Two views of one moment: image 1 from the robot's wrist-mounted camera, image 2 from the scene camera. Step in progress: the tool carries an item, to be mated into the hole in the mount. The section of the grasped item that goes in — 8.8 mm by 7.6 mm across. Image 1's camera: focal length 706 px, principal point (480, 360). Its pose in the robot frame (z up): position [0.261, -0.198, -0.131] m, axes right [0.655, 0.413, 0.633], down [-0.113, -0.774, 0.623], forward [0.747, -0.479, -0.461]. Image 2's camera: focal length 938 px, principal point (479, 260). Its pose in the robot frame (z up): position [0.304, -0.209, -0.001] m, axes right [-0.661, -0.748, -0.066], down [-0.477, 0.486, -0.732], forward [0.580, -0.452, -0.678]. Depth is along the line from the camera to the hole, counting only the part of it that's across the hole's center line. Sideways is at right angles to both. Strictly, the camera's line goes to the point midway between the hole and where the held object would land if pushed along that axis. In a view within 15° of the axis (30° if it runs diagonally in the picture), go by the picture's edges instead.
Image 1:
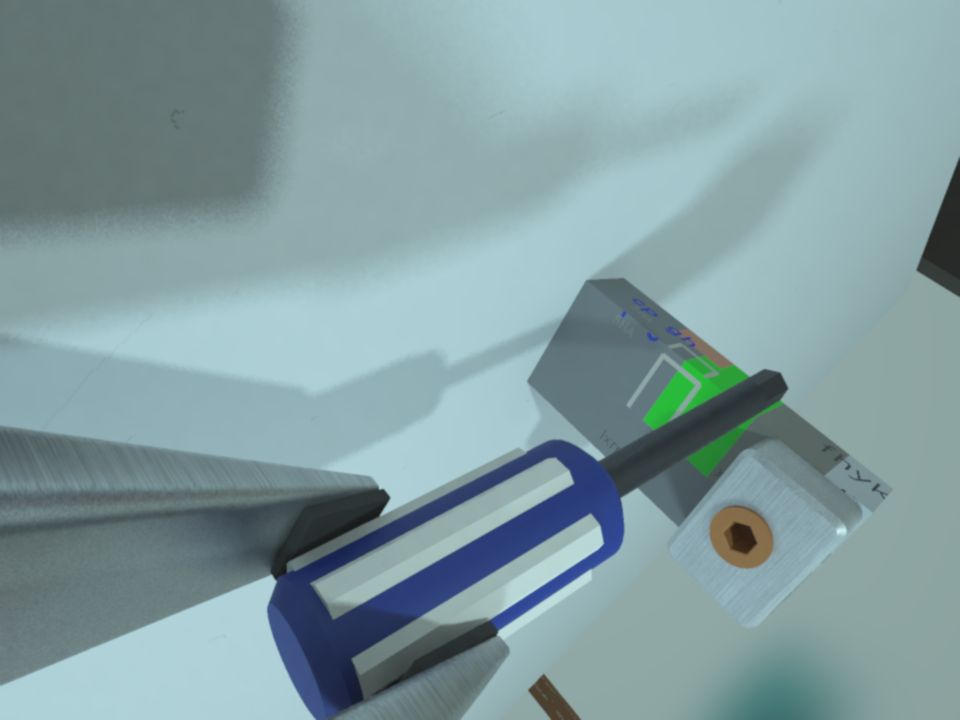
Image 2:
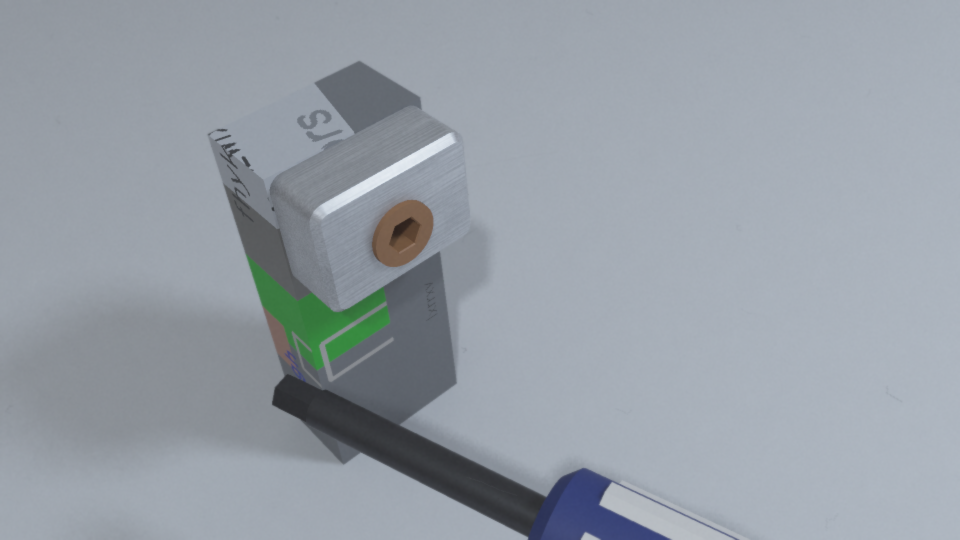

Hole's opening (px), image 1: (739, 537)
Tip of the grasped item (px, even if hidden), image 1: (773, 383)
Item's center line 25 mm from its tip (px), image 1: (712, 419)
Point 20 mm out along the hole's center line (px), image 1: (709, 561)
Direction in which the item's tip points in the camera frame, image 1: [0.79, -0.31, 0.53]
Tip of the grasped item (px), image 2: (282, 390)
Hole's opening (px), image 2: (405, 235)
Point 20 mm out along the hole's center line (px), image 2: (460, 276)
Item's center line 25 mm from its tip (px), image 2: (374, 435)
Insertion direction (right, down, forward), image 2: [-0.66, -0.48, 0.58]
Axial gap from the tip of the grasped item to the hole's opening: 4 mm
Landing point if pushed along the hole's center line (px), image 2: (272, 379)
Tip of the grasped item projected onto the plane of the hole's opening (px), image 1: (779, 381)

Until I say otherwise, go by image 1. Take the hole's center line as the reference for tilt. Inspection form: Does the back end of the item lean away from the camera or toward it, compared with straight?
The back end leans 19° away from the camera.

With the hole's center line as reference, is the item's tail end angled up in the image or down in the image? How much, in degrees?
2 degrees down

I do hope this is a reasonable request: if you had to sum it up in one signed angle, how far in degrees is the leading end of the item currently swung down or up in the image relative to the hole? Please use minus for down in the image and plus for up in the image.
+2°

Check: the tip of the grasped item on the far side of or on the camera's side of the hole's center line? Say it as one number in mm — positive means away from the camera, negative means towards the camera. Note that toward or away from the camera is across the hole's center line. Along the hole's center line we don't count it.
-35

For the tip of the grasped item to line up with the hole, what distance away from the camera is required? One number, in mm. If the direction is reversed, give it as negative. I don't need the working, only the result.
35

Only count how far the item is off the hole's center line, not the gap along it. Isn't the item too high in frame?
Yes

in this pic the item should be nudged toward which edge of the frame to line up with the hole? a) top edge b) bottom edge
b
